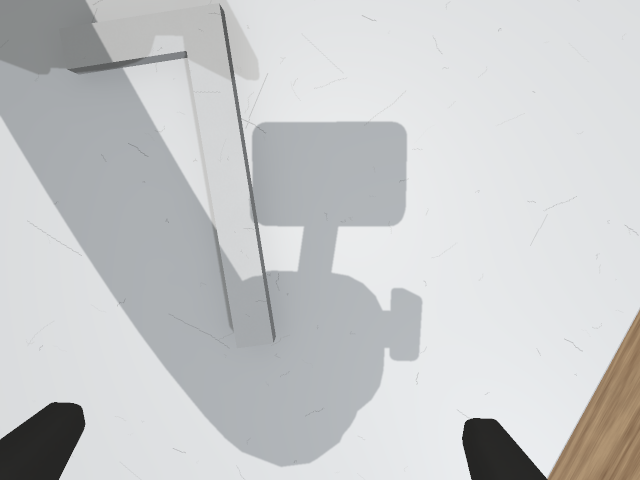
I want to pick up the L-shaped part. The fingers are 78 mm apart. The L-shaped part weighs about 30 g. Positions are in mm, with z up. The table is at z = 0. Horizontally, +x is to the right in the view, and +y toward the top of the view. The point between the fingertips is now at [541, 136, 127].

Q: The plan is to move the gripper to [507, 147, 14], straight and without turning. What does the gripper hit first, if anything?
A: Nothing

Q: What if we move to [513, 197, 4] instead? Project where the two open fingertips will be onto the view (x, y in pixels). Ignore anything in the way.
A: [151, 150] and [327, 156]
